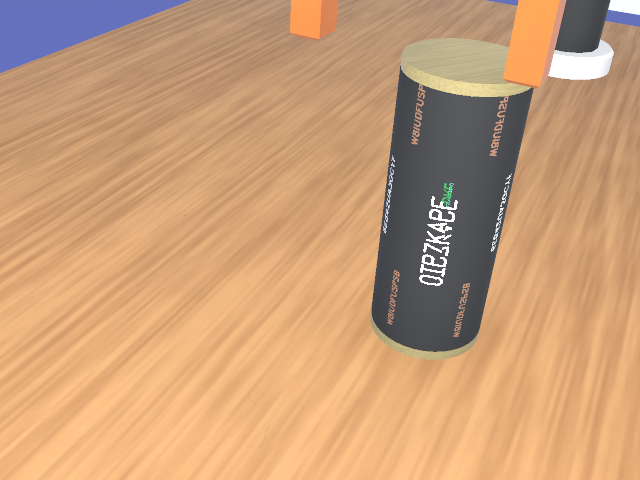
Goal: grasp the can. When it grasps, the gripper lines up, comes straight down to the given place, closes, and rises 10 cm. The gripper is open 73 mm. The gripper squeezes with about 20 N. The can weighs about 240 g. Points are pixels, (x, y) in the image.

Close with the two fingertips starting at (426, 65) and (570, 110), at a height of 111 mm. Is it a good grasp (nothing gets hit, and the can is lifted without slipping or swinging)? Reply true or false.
false
